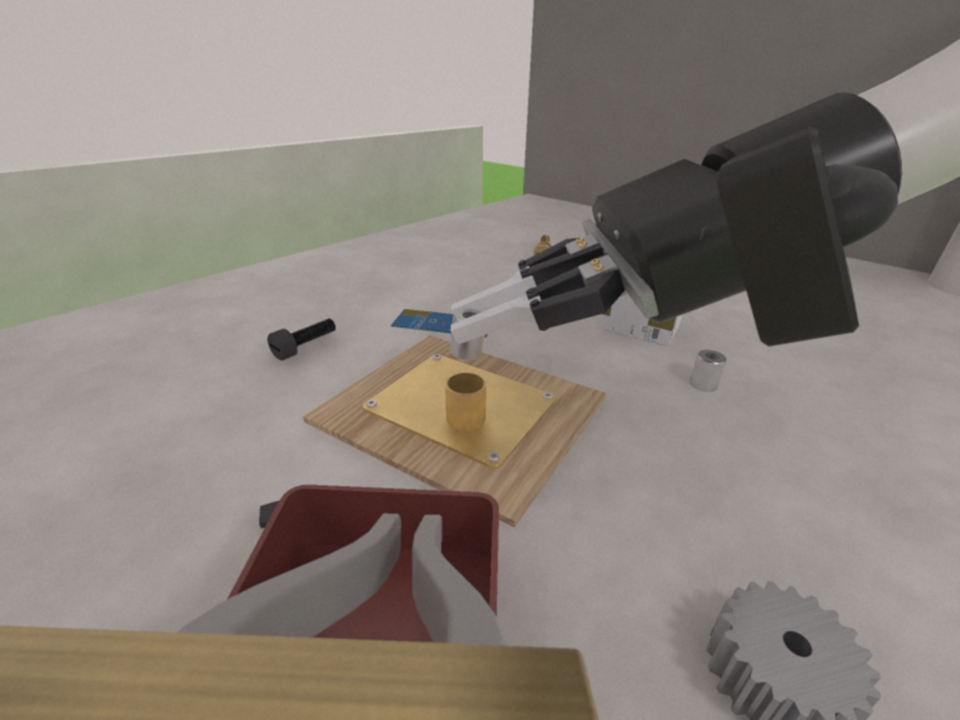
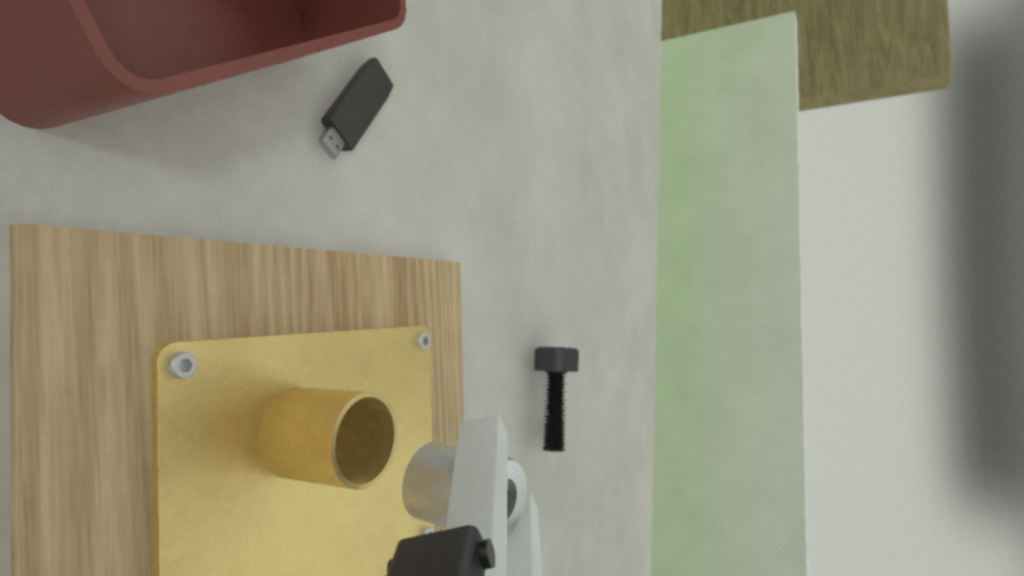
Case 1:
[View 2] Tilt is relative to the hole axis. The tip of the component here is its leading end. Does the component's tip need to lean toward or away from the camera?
It needs to lean toward the camera.

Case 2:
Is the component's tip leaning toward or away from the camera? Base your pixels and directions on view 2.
It's leaning away from the camera.

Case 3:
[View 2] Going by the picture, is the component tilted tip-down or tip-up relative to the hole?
tip-up

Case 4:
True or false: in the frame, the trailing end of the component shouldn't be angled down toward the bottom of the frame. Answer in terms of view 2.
True

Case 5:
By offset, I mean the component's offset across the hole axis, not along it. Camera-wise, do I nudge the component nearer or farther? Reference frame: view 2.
nearer

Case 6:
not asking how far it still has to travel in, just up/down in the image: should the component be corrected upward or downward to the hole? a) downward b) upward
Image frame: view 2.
b

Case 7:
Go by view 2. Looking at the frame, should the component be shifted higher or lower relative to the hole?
Higher

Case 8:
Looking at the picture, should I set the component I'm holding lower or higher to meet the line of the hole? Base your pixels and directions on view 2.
higher
